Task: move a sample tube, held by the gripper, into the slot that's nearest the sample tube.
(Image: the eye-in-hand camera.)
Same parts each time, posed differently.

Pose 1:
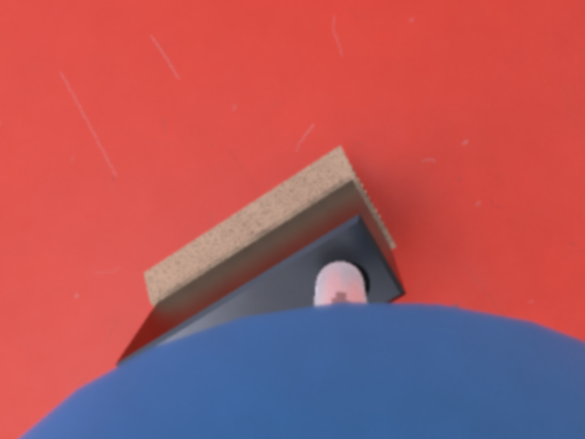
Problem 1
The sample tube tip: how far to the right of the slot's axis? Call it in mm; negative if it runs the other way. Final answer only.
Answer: -2.1
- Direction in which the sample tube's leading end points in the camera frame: [0.01, -0.40, 0.92]

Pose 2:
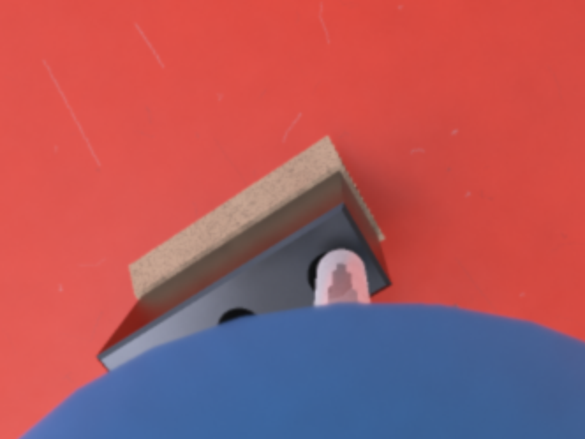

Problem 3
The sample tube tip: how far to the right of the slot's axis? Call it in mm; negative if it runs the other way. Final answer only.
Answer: 3.1
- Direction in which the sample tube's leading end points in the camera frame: [0.01, -0.43, 0.90]

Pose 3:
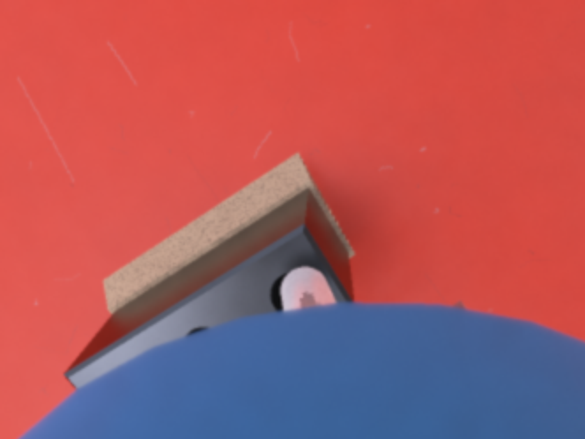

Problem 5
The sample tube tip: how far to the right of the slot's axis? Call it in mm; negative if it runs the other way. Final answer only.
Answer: 3.1
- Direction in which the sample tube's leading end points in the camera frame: [-0.10, -0.39, 0.92]
